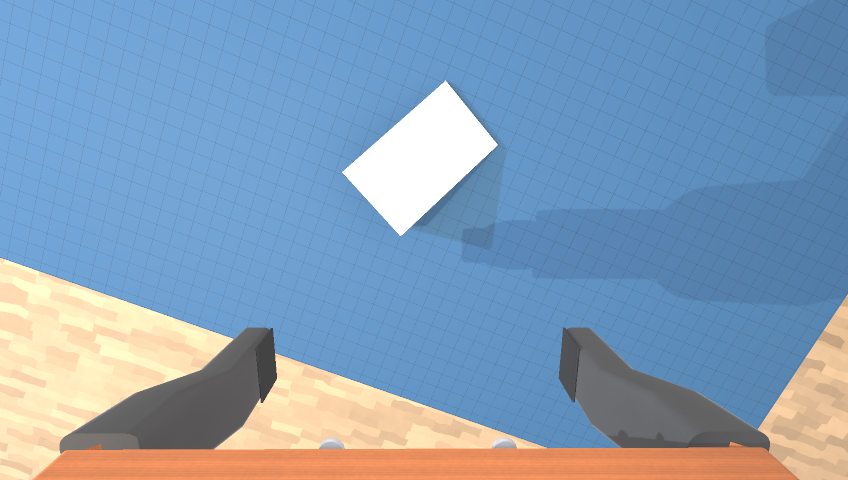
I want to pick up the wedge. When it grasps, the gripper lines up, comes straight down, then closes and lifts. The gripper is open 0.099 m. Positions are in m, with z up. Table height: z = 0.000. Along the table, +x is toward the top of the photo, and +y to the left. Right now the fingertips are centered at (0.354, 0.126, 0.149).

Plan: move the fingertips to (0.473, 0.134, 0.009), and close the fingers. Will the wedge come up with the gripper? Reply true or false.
false

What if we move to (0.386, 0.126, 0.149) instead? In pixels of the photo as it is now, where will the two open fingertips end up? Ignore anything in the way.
(267, 264) and (567, 264)

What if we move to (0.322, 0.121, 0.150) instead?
(295, 435) and (568, 434)

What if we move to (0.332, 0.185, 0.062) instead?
(223, 313) and (402, 313)

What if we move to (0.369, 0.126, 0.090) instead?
(313, 263) and (522, 263)

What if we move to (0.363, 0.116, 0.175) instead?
(280, 370) and (631, 370)

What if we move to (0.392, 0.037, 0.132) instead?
(528, 235) and (796, 235)

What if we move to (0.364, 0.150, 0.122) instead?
(235, 298) and (481, 298)

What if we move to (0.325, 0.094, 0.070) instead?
(386, 330) and (568, 330)
